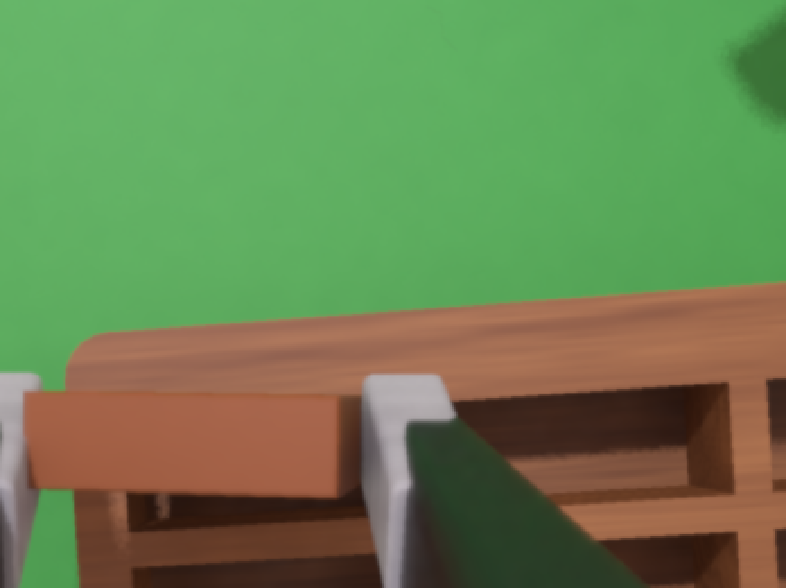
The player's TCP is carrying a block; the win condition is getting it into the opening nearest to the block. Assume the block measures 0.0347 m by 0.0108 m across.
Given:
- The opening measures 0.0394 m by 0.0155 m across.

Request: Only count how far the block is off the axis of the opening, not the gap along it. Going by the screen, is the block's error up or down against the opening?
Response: The error is up on the screen.

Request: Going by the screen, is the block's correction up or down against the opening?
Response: The correction is down on the screen.

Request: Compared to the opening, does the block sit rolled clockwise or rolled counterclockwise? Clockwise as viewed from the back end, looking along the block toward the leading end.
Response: Clockwise

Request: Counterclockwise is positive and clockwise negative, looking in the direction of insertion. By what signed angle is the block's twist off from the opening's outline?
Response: -5°

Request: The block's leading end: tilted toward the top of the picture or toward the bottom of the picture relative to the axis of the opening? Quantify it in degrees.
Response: 0 degrees

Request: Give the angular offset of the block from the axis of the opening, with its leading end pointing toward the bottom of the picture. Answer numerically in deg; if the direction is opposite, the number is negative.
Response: 0

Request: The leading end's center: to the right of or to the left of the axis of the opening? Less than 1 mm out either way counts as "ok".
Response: Left

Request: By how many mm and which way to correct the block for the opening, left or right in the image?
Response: 2.0 mm right
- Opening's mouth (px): (263, 469)
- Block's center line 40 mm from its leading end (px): (190, 441)
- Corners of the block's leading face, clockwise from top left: (126, 391), (376, 395), (374, 475), (125, 468)
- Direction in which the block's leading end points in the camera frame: [0.21, -0.04, 0.98]
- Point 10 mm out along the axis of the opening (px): (262, 472)
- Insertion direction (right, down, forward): [0.08, -0.04, 1.00]

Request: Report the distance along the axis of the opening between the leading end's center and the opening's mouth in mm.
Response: Can't tell exactly when looking along the axis: about 0 to 17 mm. A look from the side would help.
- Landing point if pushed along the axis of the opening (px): (249, 432)
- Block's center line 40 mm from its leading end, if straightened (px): (236, 440)
